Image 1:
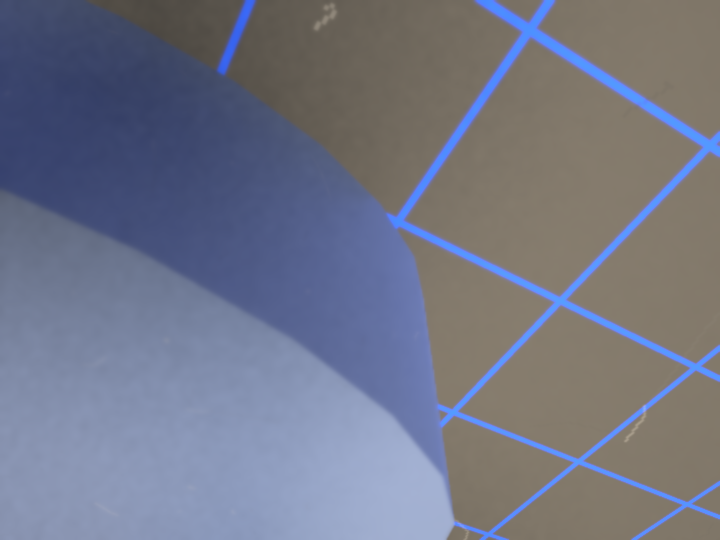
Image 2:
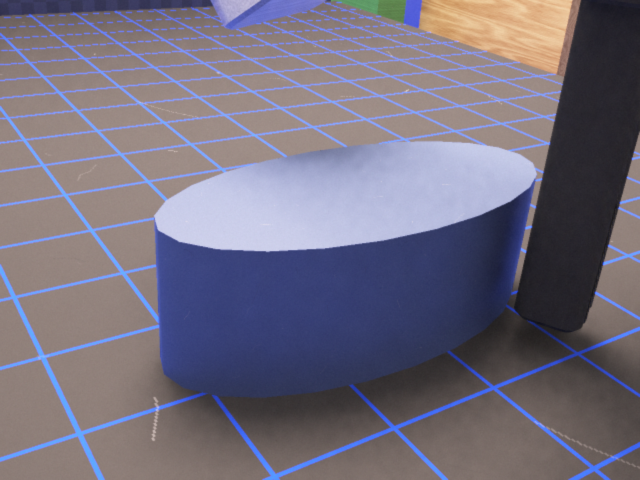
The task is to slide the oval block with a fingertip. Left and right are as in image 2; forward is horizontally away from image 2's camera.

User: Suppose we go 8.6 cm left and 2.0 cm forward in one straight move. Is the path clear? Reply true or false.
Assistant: false
